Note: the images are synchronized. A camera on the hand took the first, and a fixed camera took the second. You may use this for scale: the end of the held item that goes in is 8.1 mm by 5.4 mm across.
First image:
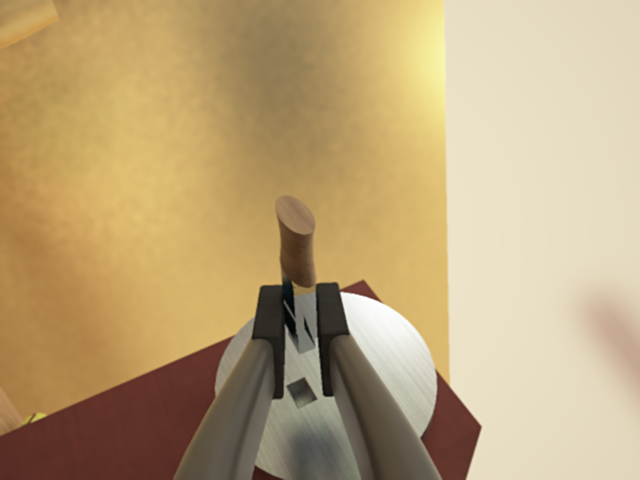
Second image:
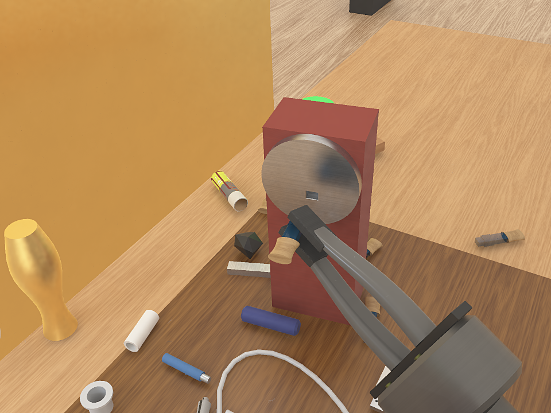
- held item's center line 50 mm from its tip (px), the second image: (279, 258)
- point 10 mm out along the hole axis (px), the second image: (308, 203)
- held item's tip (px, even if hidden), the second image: (302, 215)
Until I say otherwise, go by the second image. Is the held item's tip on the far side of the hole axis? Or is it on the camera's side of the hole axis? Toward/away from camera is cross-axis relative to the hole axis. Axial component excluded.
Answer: camera's side
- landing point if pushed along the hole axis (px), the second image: (312, 193)
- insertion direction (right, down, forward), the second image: [0.33, -0.59, 0.74]
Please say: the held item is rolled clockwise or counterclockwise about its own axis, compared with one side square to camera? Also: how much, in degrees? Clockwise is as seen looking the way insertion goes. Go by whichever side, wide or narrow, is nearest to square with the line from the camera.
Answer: Can't tell exactly from this view: probably between 3 degrees clockwise and 26 degrees counterclockwise. A closer look or another angle would help.
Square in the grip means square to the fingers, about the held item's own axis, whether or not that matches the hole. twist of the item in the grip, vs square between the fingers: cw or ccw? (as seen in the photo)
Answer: ccw
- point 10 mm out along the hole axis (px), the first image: (299, 375)
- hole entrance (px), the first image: (301, 392)
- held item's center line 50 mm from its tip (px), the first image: (294, 214)
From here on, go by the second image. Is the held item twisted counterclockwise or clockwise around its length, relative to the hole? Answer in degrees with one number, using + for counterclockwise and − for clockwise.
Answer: -1
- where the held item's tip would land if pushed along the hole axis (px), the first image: (308, 391)
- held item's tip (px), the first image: (301, 342)
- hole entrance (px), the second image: (311, 195)
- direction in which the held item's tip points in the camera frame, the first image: [0.01, 0.74, 0.67]
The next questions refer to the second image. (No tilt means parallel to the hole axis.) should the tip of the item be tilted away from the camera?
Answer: no
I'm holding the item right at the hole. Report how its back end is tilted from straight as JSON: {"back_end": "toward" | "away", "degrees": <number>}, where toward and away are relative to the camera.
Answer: {"back_end": "toward", "degrees": 2}
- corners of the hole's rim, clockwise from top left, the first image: (287, 386), (304, 378), (316, 398), (298, 407)
